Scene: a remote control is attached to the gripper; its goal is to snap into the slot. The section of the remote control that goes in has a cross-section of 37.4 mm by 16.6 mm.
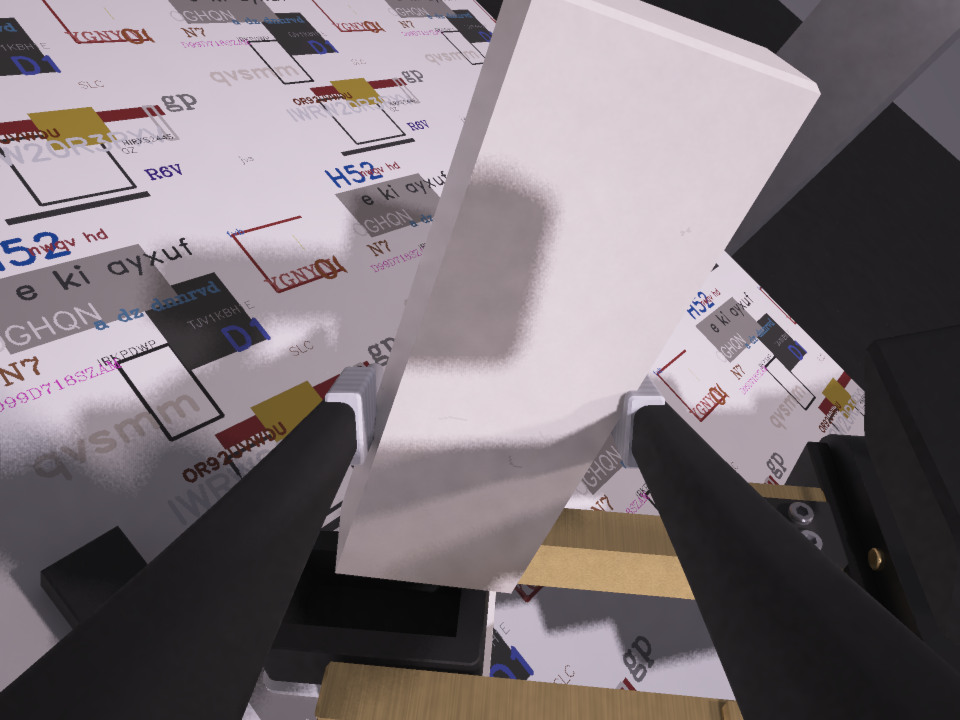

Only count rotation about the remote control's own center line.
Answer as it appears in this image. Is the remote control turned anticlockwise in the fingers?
yes
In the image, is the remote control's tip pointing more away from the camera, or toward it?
away
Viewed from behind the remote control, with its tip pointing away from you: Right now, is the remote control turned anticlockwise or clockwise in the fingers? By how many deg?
anticlockwise, 6°
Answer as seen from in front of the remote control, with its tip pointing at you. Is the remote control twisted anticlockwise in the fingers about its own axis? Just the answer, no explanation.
no
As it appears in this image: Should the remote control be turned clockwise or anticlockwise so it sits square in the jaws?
clockwise
